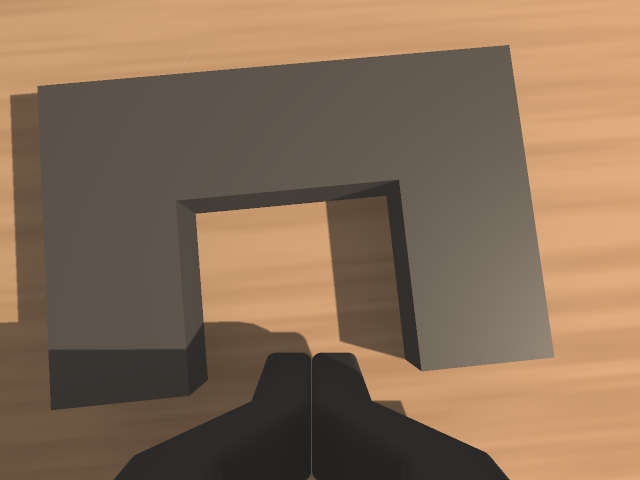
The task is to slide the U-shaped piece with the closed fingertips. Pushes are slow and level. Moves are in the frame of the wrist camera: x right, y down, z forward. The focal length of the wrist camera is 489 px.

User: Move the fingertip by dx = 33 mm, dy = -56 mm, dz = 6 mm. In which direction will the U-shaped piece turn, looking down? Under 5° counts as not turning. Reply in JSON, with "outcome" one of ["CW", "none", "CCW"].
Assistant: {"outcome": "CCW"}

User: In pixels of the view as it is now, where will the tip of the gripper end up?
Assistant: (447, 150)

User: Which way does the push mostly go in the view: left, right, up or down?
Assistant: up

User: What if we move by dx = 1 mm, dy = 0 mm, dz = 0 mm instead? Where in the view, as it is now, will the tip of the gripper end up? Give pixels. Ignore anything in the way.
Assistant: (315, 392)
